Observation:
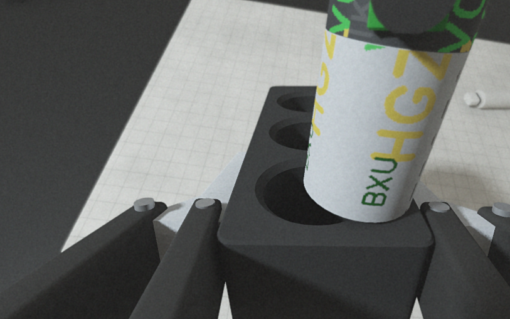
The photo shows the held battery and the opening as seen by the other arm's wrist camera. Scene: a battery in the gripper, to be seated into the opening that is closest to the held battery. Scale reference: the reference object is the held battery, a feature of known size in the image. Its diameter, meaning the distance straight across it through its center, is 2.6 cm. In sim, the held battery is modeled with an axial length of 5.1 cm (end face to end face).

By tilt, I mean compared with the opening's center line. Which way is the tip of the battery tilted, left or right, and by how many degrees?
Left, 6 degrees

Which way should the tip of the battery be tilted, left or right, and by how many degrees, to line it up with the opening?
Right, 6 degrees

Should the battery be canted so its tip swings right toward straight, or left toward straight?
Right

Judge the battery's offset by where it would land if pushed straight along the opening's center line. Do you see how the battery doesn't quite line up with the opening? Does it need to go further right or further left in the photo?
It needs to go further left.

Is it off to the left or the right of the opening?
right

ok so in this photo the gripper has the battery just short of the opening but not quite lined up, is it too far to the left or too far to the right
too far to the right

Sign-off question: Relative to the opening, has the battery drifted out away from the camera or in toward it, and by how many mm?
In toward the camera, 2 mm

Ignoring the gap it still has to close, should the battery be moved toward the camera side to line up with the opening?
No

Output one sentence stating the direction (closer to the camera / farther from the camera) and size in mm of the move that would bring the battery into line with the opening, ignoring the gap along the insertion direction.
Move it 2 mm farther from the camera.
